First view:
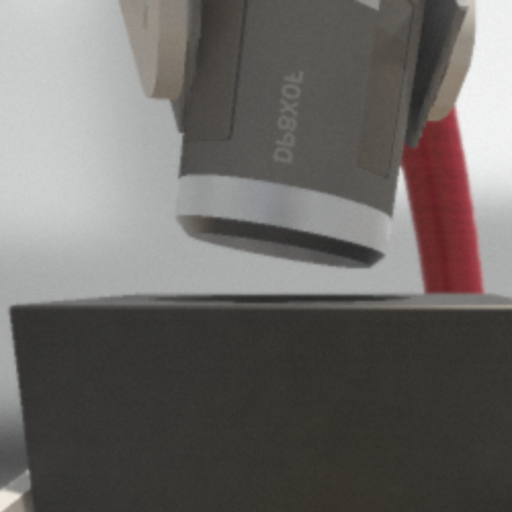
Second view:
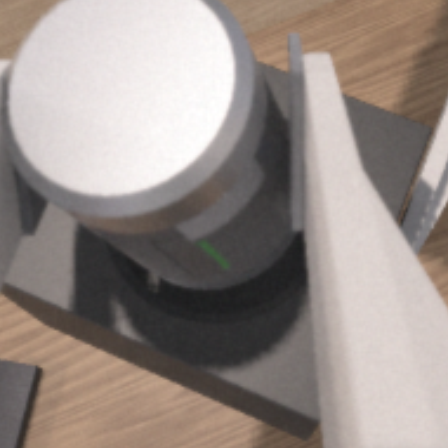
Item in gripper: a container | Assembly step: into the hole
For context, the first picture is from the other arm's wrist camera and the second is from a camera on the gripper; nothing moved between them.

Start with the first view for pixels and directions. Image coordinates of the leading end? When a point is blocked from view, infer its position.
[280, 251]
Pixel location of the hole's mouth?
[281, 298]
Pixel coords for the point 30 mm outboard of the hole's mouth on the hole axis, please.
[273, 81]
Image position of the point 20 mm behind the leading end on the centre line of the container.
[298, 111]
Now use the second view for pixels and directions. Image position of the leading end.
[214, 195]
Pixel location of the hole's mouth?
[218, 206]
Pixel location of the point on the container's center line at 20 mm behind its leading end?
[182, 157]
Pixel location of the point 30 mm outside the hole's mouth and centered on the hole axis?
[206, 147]
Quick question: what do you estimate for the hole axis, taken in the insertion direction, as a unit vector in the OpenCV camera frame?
[0.01, 0.37, 0.93]
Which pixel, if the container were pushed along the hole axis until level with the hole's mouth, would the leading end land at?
[216, 206]
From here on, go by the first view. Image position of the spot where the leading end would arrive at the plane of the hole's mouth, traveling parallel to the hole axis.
[282, 297]
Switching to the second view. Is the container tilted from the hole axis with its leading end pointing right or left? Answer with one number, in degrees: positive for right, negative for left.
10
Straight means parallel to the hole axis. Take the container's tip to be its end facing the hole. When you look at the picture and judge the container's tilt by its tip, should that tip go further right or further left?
The tip should go further left.
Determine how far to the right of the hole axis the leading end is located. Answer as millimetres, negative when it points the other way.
0
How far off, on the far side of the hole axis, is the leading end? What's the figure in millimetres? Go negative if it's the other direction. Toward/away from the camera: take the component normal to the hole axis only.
0
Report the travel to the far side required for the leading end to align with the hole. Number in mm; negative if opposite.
0
